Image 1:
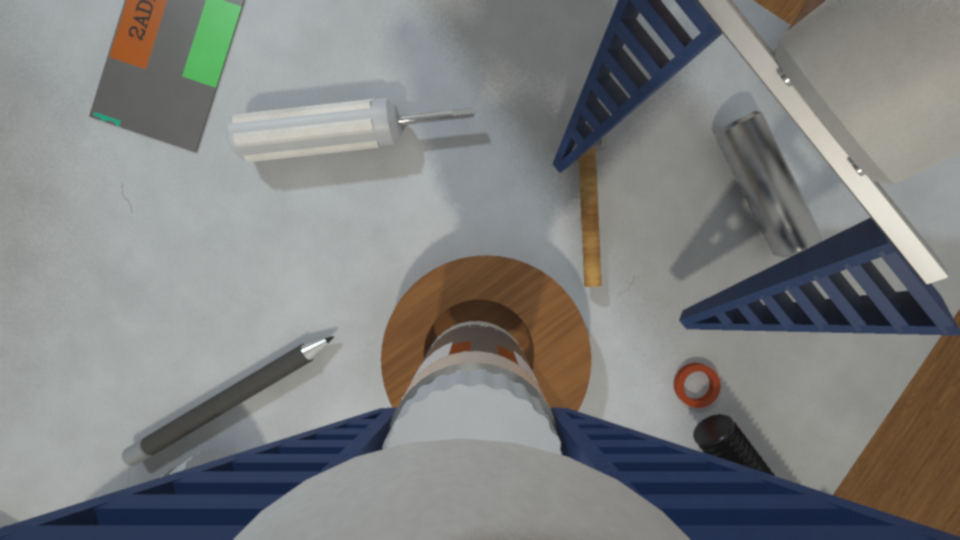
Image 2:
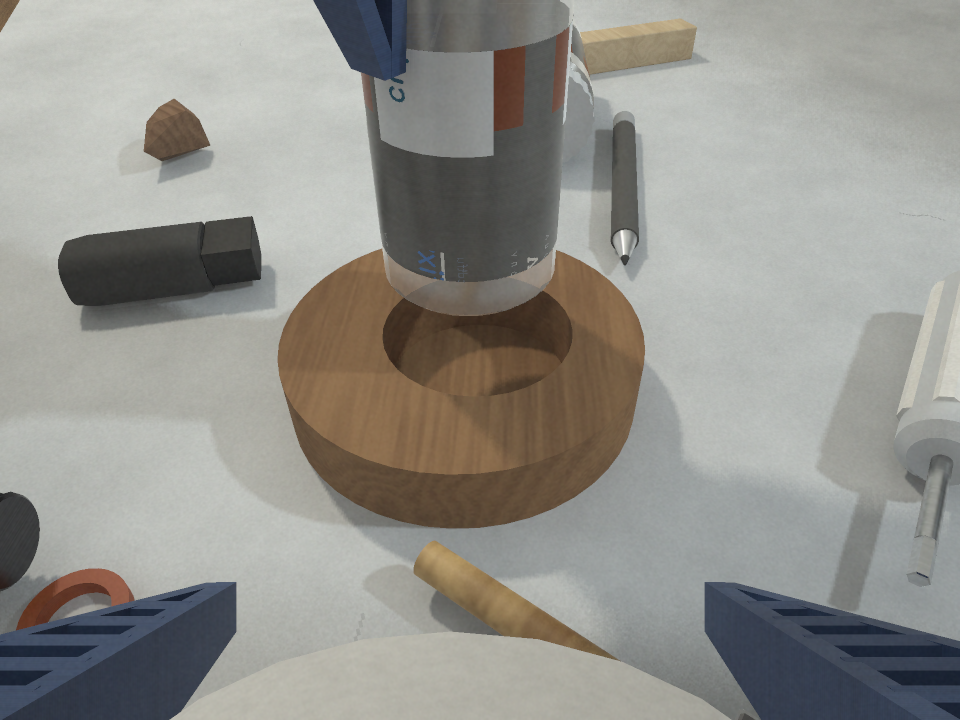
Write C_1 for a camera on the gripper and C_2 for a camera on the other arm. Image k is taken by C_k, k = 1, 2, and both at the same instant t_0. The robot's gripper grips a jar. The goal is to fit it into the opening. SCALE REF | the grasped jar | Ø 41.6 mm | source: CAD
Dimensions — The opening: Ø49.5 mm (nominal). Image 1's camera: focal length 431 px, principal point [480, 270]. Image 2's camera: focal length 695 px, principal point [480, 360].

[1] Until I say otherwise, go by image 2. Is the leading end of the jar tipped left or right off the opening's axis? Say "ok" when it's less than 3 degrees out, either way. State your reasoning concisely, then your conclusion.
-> Leading end at [470, 268]
50 mm back along its center line: [464, 60]
If it were straight, that would be at [464, 60]
The difference has a component of 0.4 px right
At about 5.02 px/mm, that's 0.4 / 5.02 = 0.1 mm
Its back end leans asin(0.1 / 50) = 0° that way
Answer: ok
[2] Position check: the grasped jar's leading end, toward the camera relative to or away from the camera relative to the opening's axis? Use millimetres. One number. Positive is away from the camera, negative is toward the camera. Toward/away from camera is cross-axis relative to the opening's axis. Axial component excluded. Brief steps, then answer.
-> Image 2: leading end at [470, 268], opening at [477, 329]
Image 1: leading end at [475, 371], opening at [478, 354]
Let g be the gap along the axis, d the offset away from image 2's camera, and s the offset to the right in image 2
s ≈ -1.5 mm
In image 2 it looks 15.0 mm out along the axis: 0.77 g + 0.64 d = 15.0
In image 1 it looks -1.2 mm across the axis (right is positive): -0.75 d - 0.66 s = -1.2
Solving: g = 17.1 mm, d = 2.9 mm
Answer: 2.9
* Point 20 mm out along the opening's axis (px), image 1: [478, 365]
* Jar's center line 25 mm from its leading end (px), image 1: [475, 390]
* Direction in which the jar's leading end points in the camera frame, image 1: [0.00, -0.02, 1.00]
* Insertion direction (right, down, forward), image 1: [0.00, -0.03, 1.00]
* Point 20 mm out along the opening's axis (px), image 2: [476, 265]
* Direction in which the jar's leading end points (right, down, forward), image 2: [0.01, 0.74, 0.67]
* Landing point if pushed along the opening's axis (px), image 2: [471, 322]
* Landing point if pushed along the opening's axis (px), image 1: [476, 361]
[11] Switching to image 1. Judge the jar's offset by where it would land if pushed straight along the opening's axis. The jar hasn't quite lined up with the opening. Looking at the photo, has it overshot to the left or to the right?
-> It has overshot to the left.
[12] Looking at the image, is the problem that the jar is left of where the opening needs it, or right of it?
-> It's left of it.
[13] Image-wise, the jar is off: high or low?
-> Low
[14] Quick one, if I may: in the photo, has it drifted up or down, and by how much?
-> Down, 3.0 mm
